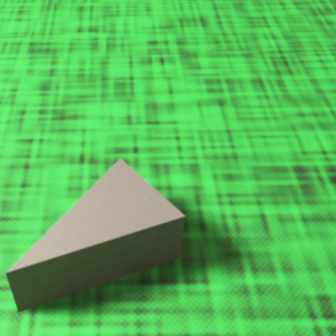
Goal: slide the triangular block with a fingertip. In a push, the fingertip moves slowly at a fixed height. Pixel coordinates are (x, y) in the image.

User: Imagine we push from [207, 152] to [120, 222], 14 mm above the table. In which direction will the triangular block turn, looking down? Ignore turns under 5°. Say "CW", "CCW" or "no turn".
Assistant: no turn
